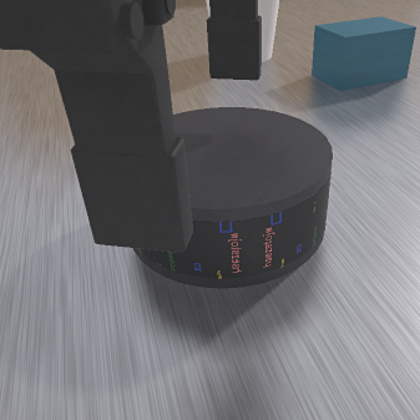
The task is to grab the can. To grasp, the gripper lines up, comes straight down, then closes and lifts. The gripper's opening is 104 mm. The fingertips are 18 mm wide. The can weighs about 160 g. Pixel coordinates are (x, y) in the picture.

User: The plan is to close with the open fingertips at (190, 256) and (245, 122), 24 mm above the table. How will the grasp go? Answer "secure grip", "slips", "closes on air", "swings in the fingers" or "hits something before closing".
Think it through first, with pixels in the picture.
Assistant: Way in: clear.
The fingers overlap it by 11 mm from their tips.
Width at the pads: 84 mm
Once gripped, the pads press on it head-on.
Weight: about 160 g
Center of mass: (225, 185), 0 mm horizontally from the middle of where it's gripped
The pads can hold that.
Answer: secure grip
